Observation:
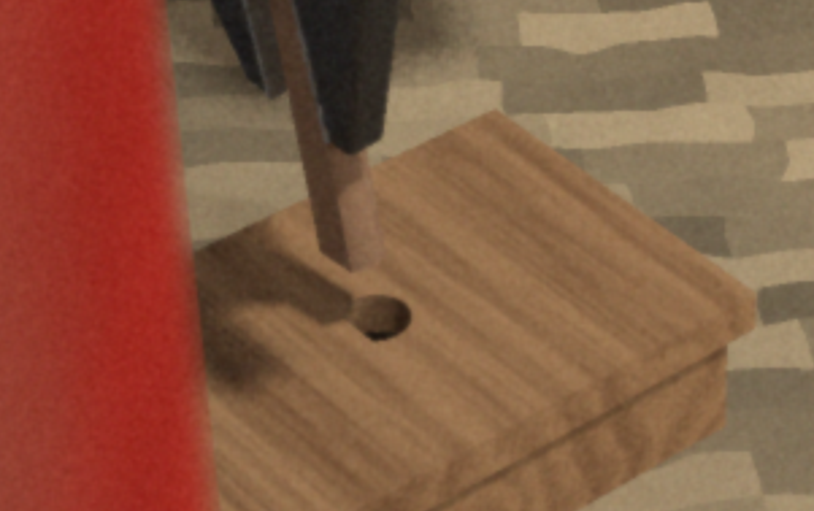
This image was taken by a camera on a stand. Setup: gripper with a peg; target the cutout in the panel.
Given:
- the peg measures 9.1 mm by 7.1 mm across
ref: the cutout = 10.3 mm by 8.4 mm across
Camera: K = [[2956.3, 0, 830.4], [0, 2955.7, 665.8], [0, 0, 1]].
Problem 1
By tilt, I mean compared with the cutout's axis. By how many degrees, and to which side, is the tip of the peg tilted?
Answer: 5° to the right
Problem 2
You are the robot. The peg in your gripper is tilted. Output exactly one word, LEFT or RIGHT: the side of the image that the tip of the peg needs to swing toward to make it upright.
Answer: LEFT
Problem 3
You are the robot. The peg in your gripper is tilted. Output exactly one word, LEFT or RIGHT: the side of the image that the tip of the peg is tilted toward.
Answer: RIGHT
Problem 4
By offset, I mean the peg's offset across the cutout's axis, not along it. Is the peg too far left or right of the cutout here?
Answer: left
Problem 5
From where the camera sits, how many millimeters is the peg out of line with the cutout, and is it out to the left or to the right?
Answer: 2 mm, to the left
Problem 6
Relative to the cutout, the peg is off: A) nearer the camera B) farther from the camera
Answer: A
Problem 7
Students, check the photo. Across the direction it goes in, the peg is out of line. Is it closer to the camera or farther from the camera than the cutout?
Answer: Closer
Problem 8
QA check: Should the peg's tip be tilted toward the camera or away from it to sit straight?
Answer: The tip should be tilted 5° away from the camera.
